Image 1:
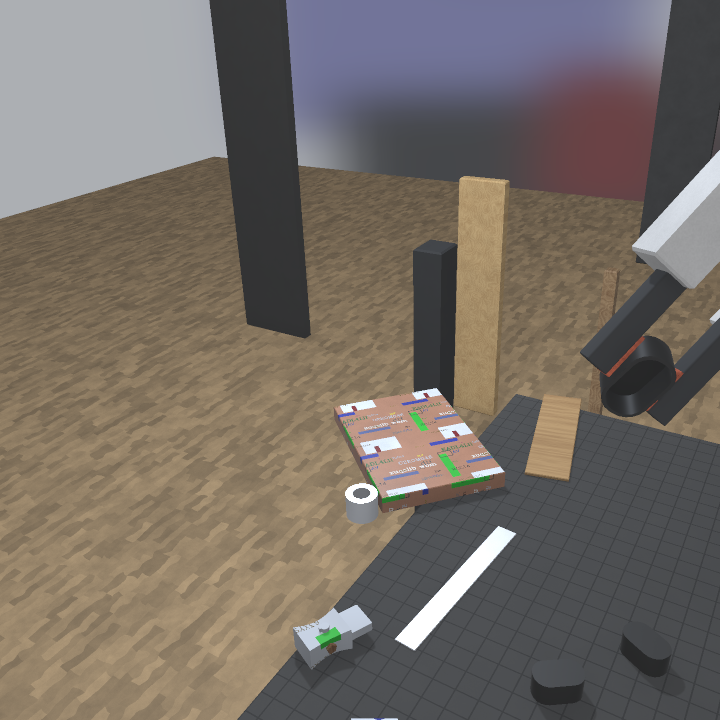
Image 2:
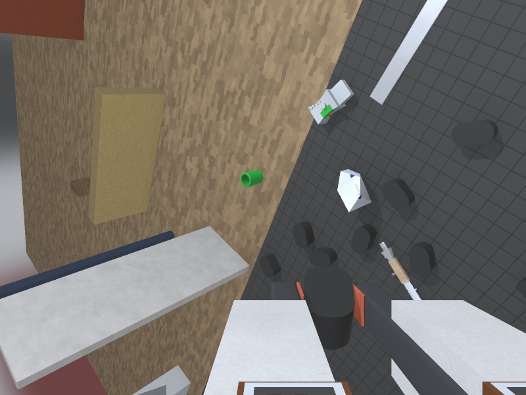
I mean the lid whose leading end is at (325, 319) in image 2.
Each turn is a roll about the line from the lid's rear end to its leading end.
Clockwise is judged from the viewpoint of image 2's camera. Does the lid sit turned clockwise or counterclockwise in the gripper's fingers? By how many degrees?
Clockwise, 8°
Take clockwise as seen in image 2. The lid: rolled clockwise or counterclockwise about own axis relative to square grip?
Clockwise
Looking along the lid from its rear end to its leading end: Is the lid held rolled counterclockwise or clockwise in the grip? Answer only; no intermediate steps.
Clockwise
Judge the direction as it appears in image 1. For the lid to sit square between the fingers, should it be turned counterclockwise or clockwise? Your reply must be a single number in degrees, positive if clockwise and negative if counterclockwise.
8
